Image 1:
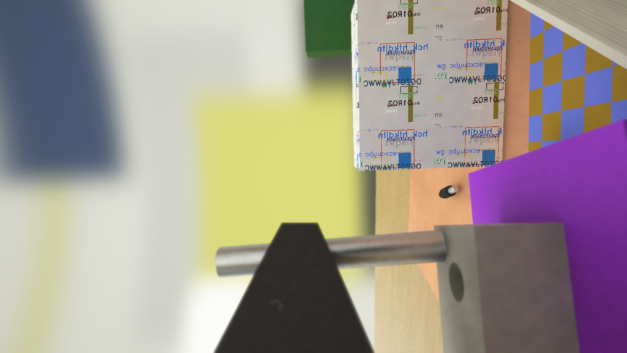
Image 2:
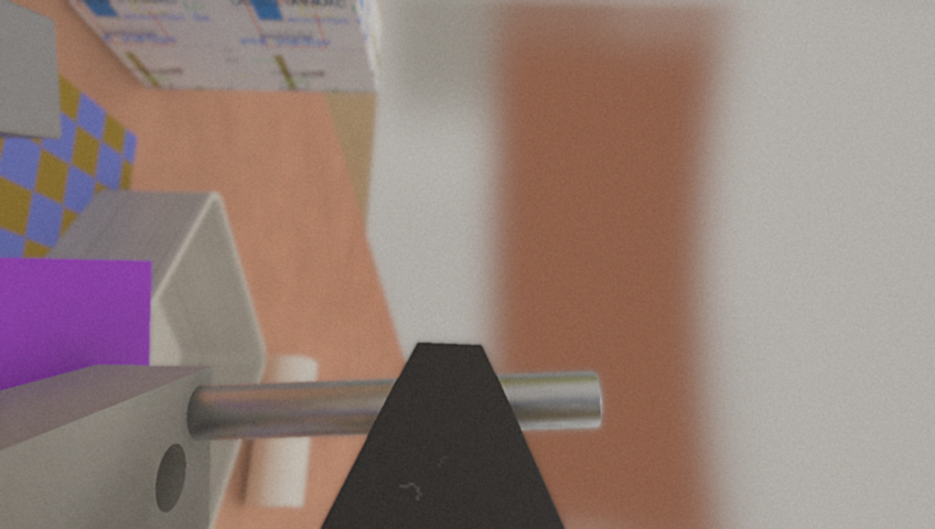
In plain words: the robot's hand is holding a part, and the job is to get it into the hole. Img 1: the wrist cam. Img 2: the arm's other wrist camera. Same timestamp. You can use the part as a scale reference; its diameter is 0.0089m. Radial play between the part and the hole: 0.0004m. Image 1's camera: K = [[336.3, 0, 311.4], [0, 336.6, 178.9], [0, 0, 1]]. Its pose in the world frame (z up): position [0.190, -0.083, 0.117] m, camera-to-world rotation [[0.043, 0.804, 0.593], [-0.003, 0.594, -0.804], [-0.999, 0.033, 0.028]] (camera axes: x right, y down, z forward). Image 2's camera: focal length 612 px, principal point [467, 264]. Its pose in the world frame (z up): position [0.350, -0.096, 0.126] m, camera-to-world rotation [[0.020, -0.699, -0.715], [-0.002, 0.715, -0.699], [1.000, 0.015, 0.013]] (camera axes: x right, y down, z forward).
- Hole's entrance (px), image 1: [456, 281]
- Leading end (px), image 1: [441, 245]
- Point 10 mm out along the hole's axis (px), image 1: [416, 282]
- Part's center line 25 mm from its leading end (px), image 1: [351, 252]
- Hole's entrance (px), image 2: [171, 477]
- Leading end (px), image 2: [200, 412]
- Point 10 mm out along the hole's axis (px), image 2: [239, 478]
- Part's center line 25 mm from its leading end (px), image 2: [354, 407]
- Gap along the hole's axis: 1 mm
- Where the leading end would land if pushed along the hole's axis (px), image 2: [197, 412]
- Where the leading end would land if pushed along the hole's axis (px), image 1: [442, 245]
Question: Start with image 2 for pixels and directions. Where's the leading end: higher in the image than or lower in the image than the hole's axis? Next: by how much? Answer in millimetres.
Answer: 10 mm higher
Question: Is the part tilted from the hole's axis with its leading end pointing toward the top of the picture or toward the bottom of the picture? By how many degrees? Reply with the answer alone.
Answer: 2° down
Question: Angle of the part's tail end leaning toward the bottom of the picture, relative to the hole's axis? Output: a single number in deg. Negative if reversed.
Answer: -2
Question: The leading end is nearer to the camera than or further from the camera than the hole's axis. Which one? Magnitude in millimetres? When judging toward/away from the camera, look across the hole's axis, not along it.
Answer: 6 mm further
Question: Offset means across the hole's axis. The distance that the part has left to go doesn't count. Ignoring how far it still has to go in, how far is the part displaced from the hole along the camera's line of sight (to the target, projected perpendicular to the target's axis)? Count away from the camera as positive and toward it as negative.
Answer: +6 mm
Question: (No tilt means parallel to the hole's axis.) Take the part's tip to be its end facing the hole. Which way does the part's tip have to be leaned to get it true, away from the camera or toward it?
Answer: Toward
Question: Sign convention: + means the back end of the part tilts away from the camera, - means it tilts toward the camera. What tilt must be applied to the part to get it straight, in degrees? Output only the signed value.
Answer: +4
